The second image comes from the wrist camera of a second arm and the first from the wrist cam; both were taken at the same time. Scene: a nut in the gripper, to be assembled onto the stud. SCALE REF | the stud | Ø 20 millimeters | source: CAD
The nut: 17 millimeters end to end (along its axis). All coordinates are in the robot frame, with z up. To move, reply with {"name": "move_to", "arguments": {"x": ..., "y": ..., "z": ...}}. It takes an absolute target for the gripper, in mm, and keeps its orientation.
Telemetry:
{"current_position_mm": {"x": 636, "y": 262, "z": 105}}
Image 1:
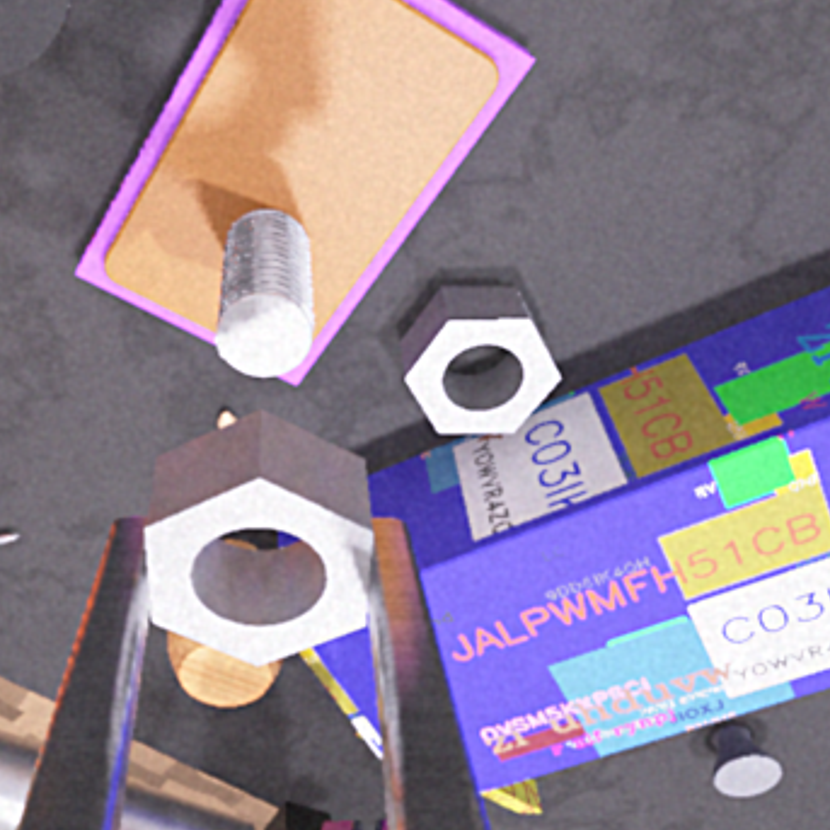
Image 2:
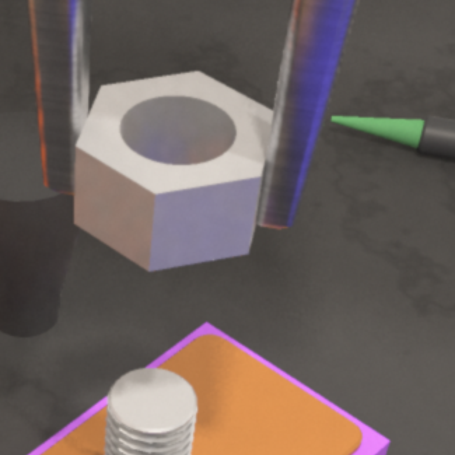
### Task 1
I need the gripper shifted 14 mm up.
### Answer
{"name": "move_to", "arguments": {"x": 636, "y": 262, "z": 119}}
